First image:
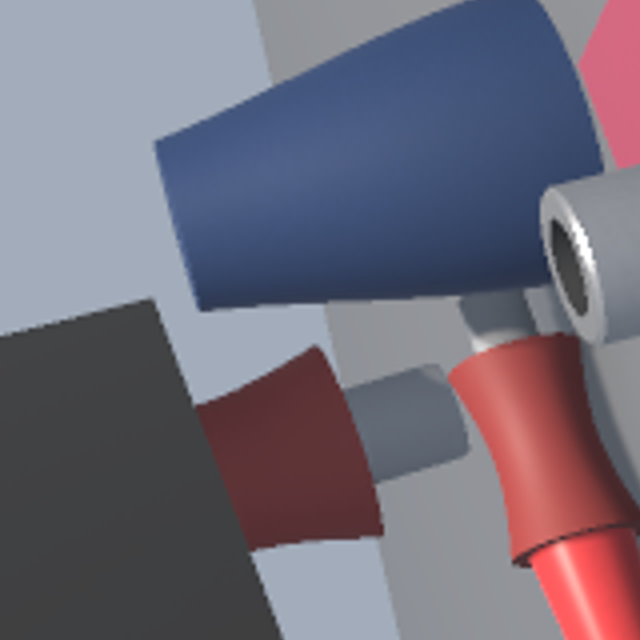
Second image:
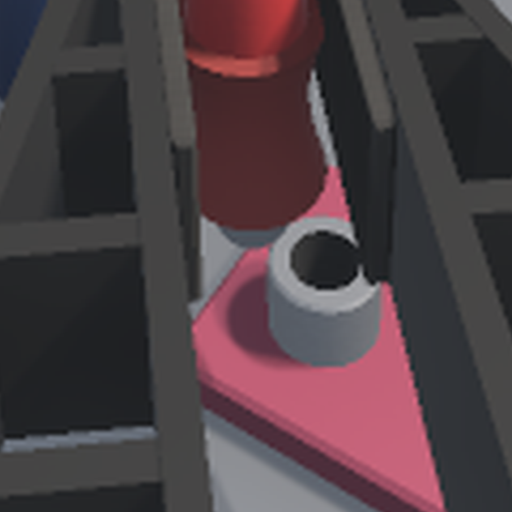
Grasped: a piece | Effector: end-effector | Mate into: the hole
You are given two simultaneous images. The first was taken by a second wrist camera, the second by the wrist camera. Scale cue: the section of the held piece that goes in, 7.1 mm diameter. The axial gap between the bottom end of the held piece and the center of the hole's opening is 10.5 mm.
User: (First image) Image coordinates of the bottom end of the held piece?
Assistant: [451, 408]

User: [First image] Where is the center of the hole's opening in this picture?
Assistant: [568, 267]

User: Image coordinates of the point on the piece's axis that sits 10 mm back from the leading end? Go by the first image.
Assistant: [320, 448]

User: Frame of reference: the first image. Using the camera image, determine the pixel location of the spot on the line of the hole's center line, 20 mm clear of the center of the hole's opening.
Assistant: [298, 335]

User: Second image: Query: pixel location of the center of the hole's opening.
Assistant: [325, 260]

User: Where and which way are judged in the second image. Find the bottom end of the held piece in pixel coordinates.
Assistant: [252, 218]

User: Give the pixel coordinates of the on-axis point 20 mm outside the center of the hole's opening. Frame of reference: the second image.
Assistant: [327, 120]

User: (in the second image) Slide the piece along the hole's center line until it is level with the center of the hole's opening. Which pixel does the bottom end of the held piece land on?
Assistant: [253, 290]

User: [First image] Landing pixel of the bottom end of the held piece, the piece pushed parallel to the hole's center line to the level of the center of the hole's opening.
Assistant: [591, 373]

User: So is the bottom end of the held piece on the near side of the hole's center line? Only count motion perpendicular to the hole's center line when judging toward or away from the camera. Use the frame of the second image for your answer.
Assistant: yes

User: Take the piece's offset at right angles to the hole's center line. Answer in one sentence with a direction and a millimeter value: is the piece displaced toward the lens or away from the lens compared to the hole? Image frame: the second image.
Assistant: It is displaced 4.0 mm toward the lens.

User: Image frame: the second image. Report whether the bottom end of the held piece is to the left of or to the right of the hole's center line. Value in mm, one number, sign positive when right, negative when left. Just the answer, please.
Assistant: -7.3

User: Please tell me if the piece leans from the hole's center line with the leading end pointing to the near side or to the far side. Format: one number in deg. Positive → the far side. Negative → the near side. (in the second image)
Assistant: +3

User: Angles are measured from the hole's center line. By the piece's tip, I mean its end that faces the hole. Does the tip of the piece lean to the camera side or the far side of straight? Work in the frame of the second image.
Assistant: It leans to the far side, by 3°.

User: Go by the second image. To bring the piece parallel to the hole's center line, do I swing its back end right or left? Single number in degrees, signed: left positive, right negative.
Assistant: 0

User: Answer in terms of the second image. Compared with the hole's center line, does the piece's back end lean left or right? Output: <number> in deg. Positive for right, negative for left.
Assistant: 0

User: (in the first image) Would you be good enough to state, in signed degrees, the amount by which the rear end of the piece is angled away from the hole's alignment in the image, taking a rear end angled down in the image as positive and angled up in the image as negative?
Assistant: +3°

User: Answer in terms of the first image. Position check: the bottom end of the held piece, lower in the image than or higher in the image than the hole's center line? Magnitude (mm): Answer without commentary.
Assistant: 7.7 mm lower
